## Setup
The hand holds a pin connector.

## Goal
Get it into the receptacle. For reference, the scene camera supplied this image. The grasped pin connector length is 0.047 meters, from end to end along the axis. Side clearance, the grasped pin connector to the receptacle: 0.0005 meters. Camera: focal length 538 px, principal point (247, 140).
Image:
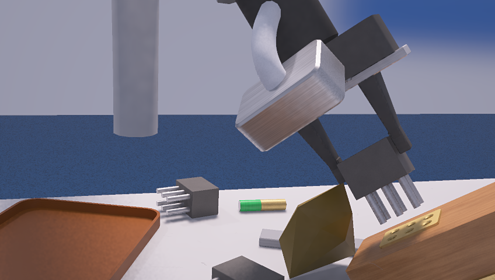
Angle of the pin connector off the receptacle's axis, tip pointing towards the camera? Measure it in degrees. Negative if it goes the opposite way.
8
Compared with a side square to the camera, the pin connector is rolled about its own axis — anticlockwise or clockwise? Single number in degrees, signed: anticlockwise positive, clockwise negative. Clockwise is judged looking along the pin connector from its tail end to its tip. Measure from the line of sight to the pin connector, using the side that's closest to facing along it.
-16
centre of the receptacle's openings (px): (410, 227)
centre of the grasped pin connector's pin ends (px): (402, 213)
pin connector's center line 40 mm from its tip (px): (371, 158)
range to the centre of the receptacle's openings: 35.9 cm
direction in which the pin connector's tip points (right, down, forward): [0.46, 0.87, -0.17]
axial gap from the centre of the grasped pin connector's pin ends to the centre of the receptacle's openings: 9.1 mm
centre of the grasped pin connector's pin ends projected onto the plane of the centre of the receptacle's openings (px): (409, 225)
